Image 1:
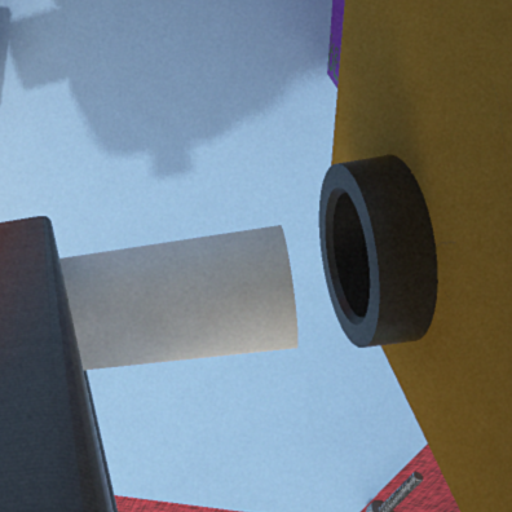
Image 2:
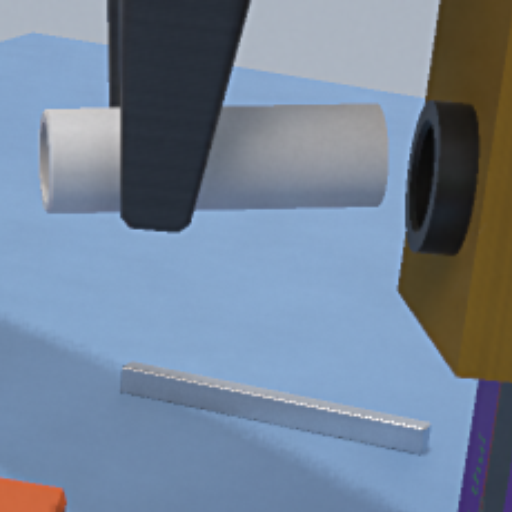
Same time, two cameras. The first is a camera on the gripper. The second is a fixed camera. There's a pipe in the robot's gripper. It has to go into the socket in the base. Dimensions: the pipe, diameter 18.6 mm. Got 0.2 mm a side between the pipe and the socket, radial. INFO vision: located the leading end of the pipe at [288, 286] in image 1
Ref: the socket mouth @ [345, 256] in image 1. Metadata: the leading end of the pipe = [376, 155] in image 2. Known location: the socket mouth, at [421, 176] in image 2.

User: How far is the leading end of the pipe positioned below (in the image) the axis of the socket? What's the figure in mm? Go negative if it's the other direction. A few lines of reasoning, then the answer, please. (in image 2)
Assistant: Tip at [376, 155], socket at [421, 176]
Gap along the axis ≈ 9.1 mm
Pushed straight in, it lands at [425, 160]
Its miss has a component of 16.6 px toward the top of the picture
Scale that way ≈ 5.55 px/mm
Offset = 16.6 / 5.55 = 3.0 mm
=> -3.0
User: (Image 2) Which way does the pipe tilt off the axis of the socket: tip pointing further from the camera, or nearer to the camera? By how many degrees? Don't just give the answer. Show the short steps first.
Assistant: If it were straight, the pipe would be seen about 80° from end-on
It's seen about 77° from end-on
Its rear end leans 80 - 77 = 3° nearer to the camera, so its tip points further from the camera
=> 3° further
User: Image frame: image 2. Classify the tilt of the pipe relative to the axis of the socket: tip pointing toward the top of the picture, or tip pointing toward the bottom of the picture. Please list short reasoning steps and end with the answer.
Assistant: Tip at [376, 155]
50 mm back along its center line: [103, 160]
If it were straight, that would be at [102, 128]
The difference has a component of 31.8 px toward the bottom of the picture
At about 5.64 px/mm, that's 31.8 / 5.64 = 5.6 mm
Its rear end leans asin(5.6 / 50) = 6° that way, so its tip points toward the top of the picture
=> Up
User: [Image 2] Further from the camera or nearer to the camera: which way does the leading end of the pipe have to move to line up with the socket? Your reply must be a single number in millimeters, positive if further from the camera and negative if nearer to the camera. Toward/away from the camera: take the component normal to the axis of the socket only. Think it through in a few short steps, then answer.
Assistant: Image 2: tip at [376, 155], socket at [421, 176]
Image 1: tip at [288, 286], socket at [345, 256]
Let g be the gap along the axis, d the offset away from image 2's camera, and s the offset downward in image 2
s ≈ -3.0 mm
In image 2 it looks 8.5 mm out along the axis: 0.98 g + 0.2 d = 8.5
In image 1 it looks 3.2 mm across the axis (down is positive): -0.85 d - 0.52 s = 3.2
Solving: g = 9.1 mm, d = -1.9 mm
=> 1.9
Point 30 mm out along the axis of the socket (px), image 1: [145, 286]
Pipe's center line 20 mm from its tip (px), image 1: [154, 303]
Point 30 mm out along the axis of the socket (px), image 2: [259, 160]
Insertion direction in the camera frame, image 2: [0.99, 0.08, 0.10]
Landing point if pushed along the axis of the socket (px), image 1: [351, 277]
